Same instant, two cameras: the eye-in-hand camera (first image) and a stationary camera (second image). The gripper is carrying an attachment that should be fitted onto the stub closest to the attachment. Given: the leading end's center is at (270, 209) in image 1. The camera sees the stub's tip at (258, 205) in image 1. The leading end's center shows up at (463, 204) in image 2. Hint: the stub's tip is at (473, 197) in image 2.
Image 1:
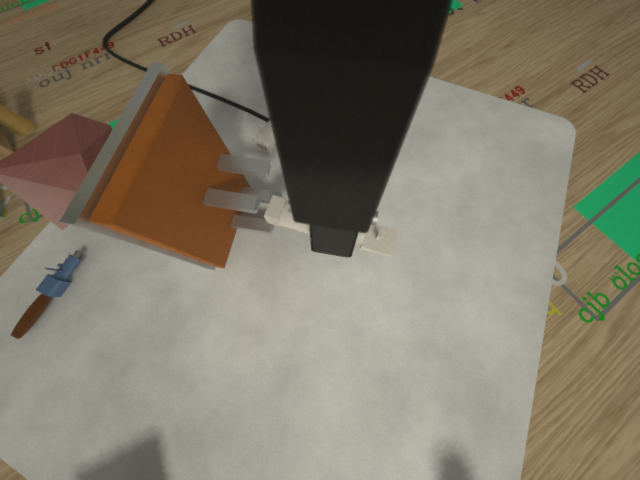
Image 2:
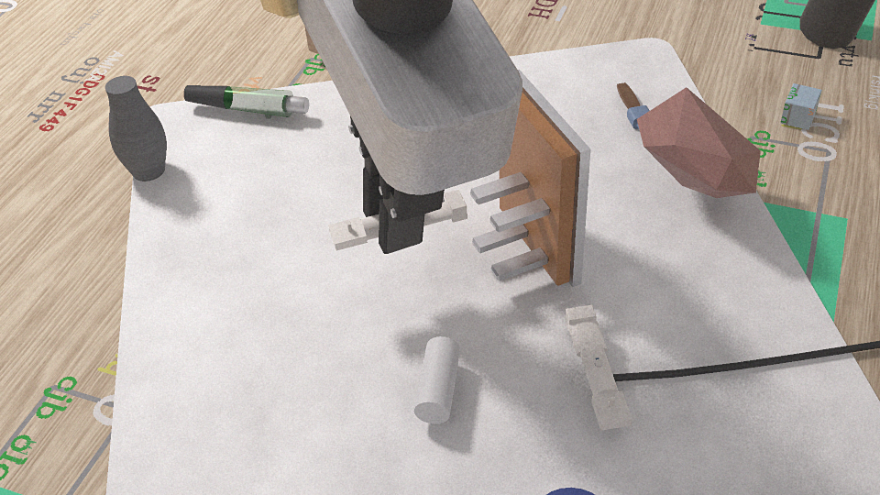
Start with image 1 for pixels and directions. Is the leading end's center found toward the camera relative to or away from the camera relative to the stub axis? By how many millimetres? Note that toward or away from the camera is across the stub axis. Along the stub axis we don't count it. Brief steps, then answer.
Image 1: leading end at (270, 209), stub at (258, 205)
Image 2: leading end at (463, 204), stub at (473, 197)
Let g be the gap along the axis, d the offset away from image 1's camera, and s the offset downward in image 1
s ≈ 1.1 mm
In image 1 it looks 6.6 mm out along the axis: 0.93 g + 0.36 d = 6.6
In image 2 it looks 1.7 mm across the axis (down is positive): 0.93 d - 0.37 s = 1.7
Solving: g = 6.2 mm, d = 2.3 mm
So: Away, 2.3 mm
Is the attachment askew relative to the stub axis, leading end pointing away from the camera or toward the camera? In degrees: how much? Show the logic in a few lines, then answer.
If it were straight, the attachment would be seen about 72° from end-on
It's seen about 70° from end-on
Its rear end leans 72 - 70 = 2° toward the camera, so its leading end points away from the camera
So: Away, 2°
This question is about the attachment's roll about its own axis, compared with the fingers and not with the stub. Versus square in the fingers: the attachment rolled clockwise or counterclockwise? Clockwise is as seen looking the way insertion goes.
Counterclockwise
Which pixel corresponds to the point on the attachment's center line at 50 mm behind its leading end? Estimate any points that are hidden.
(351, 231)
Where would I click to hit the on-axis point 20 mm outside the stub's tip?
(292, 210)
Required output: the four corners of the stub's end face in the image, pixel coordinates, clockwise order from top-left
(259, 199), (261, 200), (257, 211), (256, 209)
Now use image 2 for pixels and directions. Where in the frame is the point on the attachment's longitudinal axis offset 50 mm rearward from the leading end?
(376, 226)
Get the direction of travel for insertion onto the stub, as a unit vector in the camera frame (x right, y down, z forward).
[0.91, -0.32, 0.26]
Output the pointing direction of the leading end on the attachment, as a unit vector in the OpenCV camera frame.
[0.95, -0.25, 0.18]
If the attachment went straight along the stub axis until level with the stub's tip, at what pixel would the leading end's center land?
(473, 200)
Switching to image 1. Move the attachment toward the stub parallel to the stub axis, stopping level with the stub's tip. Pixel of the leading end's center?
(260, 207)
